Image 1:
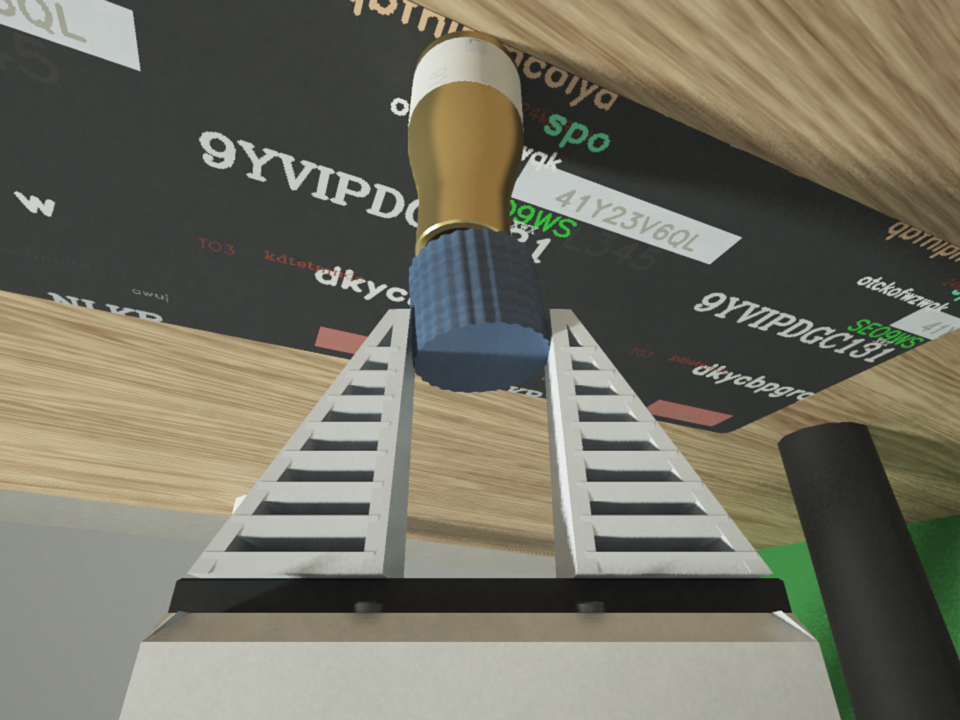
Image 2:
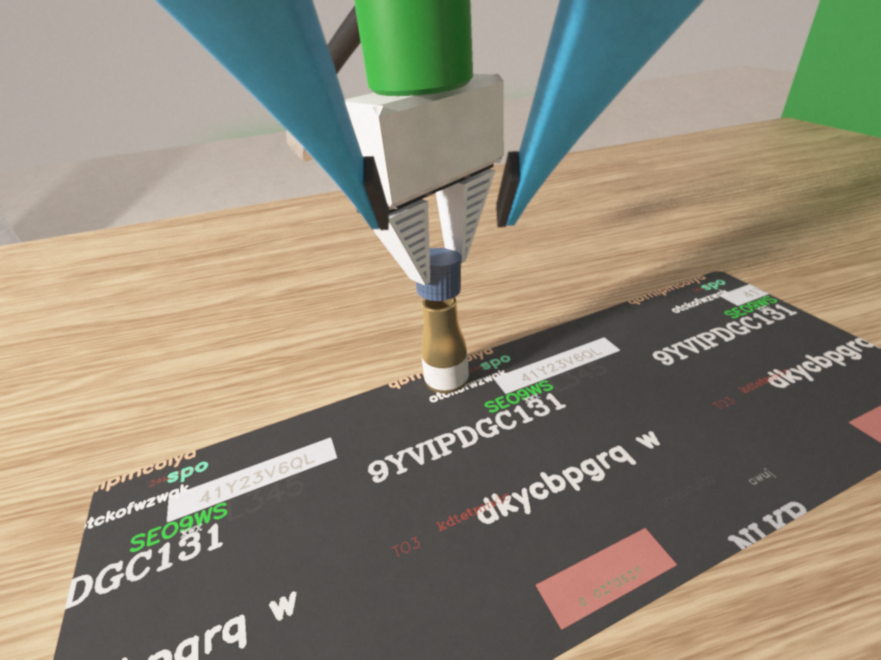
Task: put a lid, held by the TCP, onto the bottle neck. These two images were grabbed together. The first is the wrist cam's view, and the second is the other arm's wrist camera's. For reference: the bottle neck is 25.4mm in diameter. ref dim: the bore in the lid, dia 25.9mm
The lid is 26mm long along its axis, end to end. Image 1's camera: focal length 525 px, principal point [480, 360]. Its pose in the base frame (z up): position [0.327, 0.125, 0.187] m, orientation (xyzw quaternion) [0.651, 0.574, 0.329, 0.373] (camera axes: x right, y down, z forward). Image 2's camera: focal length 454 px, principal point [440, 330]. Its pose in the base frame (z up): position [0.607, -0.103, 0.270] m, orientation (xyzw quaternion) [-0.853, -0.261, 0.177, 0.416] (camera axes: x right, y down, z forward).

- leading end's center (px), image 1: [472, 273]
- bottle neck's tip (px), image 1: [463, 256]
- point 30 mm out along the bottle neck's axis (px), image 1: [461, 353]
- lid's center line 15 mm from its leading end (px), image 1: [478, 322]
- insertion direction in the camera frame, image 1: [0.00, -0.86, 0.50]
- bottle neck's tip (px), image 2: [439, 301]
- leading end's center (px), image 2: [438, 290]
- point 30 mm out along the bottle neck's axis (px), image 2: [435, 263]
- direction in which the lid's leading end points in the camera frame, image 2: [0.01, 0.84, 0.54]
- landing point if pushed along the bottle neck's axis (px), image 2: [439, 298]
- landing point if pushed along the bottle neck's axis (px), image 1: [472, 251]
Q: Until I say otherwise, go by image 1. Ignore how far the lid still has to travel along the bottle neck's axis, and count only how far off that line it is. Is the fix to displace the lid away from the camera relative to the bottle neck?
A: Yes
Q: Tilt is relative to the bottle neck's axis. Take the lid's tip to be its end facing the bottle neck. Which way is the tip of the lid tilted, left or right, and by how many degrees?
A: Left, 6 degrees
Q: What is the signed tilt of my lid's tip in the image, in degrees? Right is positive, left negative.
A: -6°
